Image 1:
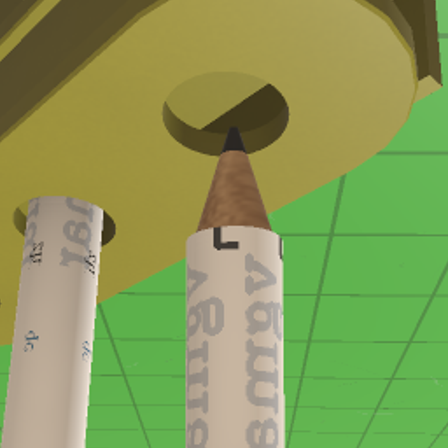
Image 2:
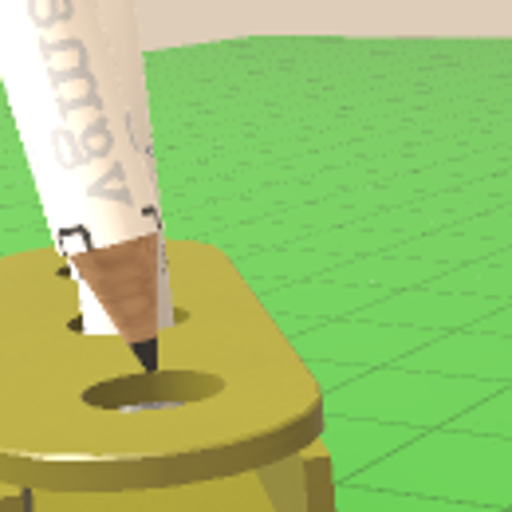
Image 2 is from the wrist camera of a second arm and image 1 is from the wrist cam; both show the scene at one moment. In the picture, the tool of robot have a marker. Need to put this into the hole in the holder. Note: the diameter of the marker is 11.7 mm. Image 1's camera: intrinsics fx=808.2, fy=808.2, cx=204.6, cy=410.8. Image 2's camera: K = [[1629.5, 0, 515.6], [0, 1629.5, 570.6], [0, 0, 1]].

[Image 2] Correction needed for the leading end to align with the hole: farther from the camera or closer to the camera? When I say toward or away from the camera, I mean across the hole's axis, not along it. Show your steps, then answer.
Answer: Image 2: leading end at [152, 371], hole at [154, 389]
Image 1: leading end at [233, 128], hole at [225, 117]
Let g be the gap along the axis, d the offset away from image 2's camera, and s the offset to the right in image 2
s ≈ 0.1 mm
In image 2 it looks 2.1 mm out along the axis: 0.96 g + 0.26 d = 2.1
In image 1 it looks 1.1 mm across the axis (right is positive): -0.73 d - 0.68 s = 1.1
Solving: g = 2.6 mm, d = -1.6 mm
=> farther
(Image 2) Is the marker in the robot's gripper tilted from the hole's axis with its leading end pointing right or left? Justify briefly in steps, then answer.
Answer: Leading end at [152, 371]
30 mm back along its center line: [68, 99]
If it were straight, that would be at [117, 93]
The difference has a component of 50.3 px left
At about 9.72 px/mm, that's 50.3 / 9.72 = 5.2 mm
Its tail end leans asin(5.2 / 30) = 10° that way, so its leading end points right
=> right
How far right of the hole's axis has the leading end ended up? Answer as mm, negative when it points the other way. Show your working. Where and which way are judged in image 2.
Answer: Leading end at [152, 371], hole at [154, 389]
Gap along the axis ≈ 2.6 mm
Pushed straight in, it lands at [155, 393]
Its miss has a component of 0.5 px right
Scale that way ≈ 9.05 px/mm
Offset = 0.5 / 9.05 = 0.1 mm
=> +0.1
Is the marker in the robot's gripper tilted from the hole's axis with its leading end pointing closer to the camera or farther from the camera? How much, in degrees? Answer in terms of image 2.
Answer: 7° closer
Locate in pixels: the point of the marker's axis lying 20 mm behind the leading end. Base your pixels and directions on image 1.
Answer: [234, 284]
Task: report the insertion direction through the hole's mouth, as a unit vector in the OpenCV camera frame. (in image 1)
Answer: [0.03, -0.94, 0.33]
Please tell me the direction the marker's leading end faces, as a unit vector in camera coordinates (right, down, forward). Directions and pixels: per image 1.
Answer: [0.00, -0.99, 0.12]
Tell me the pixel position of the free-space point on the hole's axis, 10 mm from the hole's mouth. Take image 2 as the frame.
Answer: [143, 302]
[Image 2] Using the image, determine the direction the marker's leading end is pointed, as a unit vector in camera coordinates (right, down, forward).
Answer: [0.23, 0.93, 0.30]
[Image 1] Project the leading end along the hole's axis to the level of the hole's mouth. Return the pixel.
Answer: [234, 111]
